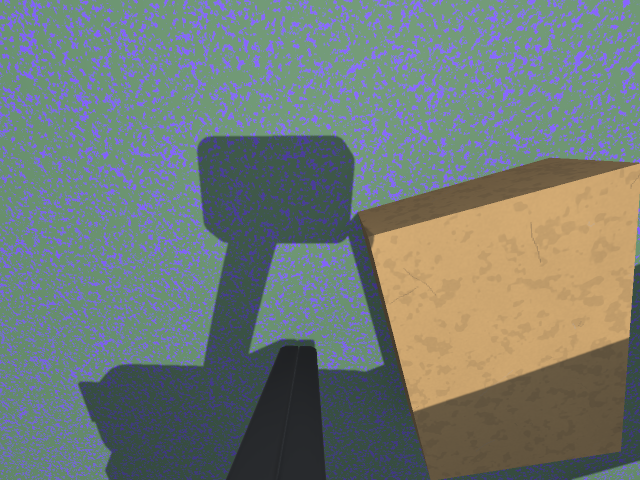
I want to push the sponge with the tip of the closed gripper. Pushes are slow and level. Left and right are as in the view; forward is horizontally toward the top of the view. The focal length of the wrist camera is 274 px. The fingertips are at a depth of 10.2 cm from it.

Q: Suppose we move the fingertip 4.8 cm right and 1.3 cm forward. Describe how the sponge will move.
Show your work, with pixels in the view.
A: The push goes from (298, 351) to (433, 324).
In the view, it goes mostly right.
The center of mass is at (486, 329). Projected to the push's height, it's at (474, 314).
The push's line passes through the center of mass.
Pushing right, through the center of mass, slides it with almost no turn.
Answer: It slides along with almost no turn.
